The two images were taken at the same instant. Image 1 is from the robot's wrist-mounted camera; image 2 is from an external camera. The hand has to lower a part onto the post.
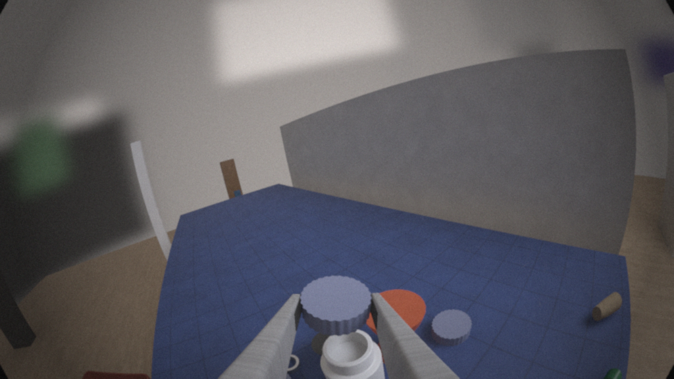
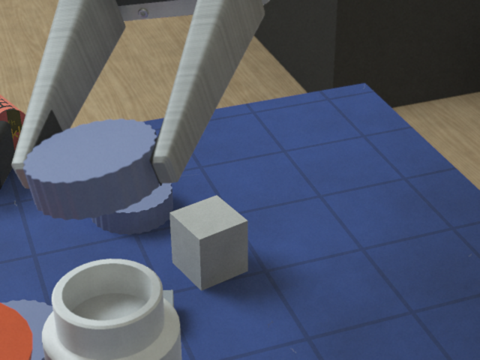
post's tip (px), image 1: [347, 346]
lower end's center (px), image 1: [335, 310]
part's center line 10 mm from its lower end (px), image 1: [335, 301]
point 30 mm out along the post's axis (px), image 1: [340, 324]
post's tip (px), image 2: [107, 290]
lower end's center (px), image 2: [100, 184]
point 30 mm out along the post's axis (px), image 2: [101, 229]
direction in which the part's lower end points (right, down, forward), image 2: [0.18, 0.87, 0.47]
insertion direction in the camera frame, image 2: [0.01, 0.85, 0.53]
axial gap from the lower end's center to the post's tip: 48.7 mm
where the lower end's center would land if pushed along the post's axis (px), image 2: [110, 286]
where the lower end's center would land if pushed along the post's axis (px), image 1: [346, 348]

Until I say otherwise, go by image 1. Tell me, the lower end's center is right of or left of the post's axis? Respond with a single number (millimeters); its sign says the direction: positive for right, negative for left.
-0.7

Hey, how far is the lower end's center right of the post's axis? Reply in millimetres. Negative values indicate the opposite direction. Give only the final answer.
-0.7

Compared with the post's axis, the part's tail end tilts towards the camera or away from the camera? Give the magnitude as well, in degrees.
3 deg towards

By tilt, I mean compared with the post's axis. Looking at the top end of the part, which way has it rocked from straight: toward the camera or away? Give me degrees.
Toward the camera, 3°

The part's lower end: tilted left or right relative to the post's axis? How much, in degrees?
10 deg left

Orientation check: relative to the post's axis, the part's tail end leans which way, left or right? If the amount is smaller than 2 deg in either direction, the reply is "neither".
right

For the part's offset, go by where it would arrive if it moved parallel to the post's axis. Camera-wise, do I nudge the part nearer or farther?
farther

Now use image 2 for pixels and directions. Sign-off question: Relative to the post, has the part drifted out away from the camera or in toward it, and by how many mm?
Out away from the camera, 2.4 mm

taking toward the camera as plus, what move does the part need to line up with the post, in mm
+2.4 mm

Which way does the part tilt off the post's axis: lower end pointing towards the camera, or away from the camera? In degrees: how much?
6 deg towards

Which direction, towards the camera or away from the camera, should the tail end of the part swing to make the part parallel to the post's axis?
towards
